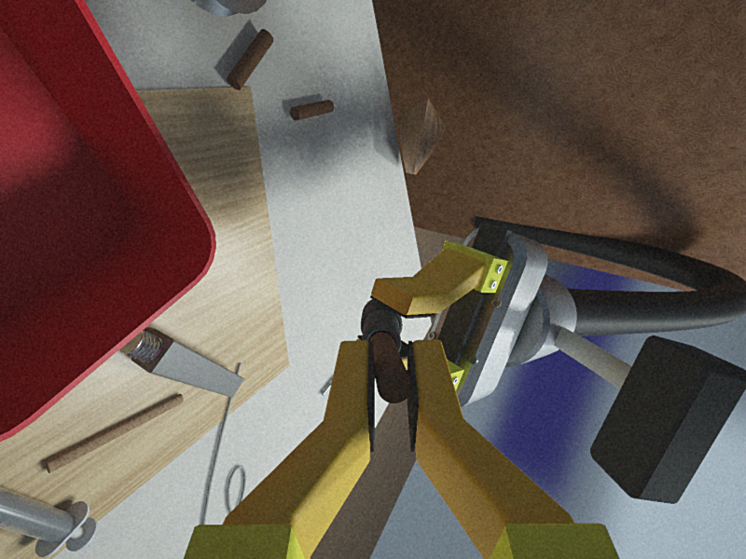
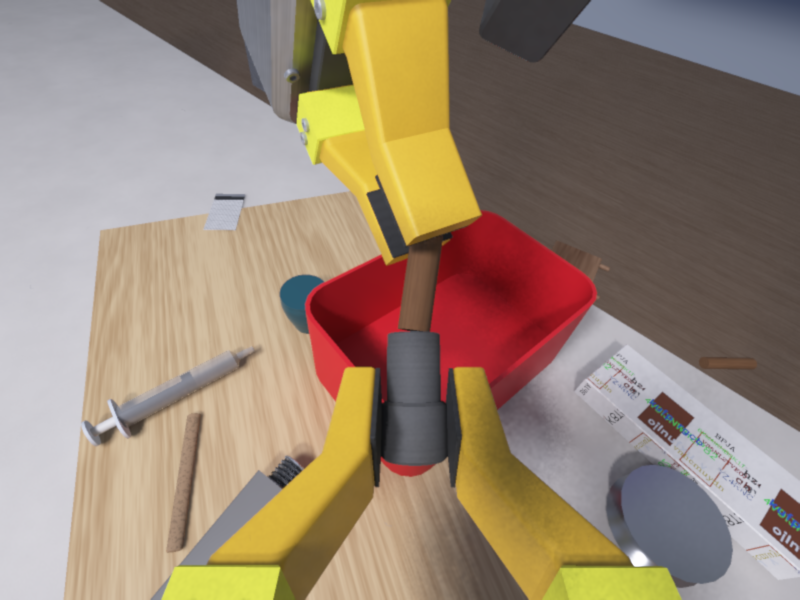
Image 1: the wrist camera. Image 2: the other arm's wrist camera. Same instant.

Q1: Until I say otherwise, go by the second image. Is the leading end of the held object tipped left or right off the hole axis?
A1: left

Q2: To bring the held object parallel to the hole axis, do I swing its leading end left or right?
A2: right

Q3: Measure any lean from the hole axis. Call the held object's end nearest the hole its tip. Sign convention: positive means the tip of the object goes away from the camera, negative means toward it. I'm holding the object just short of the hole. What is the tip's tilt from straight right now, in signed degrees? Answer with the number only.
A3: 2

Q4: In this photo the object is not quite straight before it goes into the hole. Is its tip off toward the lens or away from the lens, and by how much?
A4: Away from the lens, 2°

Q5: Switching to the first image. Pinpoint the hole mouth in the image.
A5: [381, 343]

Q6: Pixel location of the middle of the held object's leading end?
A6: [381, 344]

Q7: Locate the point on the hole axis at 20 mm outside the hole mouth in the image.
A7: [381, 368]

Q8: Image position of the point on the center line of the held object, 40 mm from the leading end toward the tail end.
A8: [394, 386]

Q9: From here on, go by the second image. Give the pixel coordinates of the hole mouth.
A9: [413, 333]

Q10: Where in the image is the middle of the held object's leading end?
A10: [413, 330]

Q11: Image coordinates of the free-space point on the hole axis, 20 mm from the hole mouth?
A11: [413, 265]

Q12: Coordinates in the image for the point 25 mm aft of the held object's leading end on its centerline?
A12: [425, 246]

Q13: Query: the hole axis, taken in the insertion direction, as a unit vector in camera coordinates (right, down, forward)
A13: [0.00, 0.99, -0.17]

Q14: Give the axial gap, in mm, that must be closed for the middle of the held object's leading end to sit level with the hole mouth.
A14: 0.9 mm

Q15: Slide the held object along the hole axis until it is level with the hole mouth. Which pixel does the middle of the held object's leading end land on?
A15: [413, 333]

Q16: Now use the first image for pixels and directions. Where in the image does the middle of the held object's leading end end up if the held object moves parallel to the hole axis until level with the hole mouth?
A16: [381, 343]
